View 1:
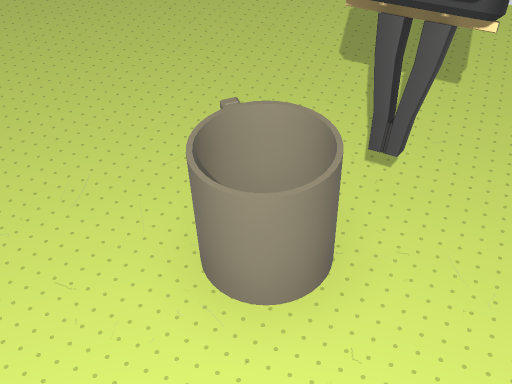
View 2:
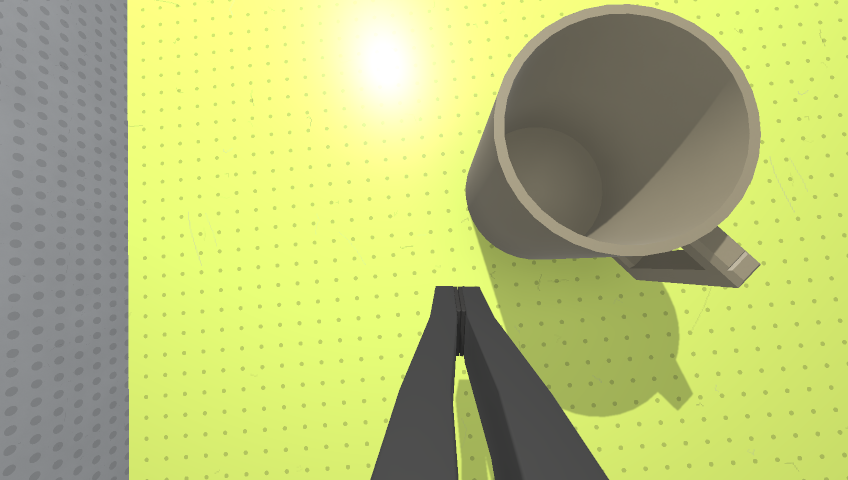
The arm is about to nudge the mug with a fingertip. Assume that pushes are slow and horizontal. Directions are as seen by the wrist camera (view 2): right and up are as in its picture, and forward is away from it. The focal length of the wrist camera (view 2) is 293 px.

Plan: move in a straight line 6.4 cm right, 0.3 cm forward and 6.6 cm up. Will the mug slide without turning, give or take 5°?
Yes.
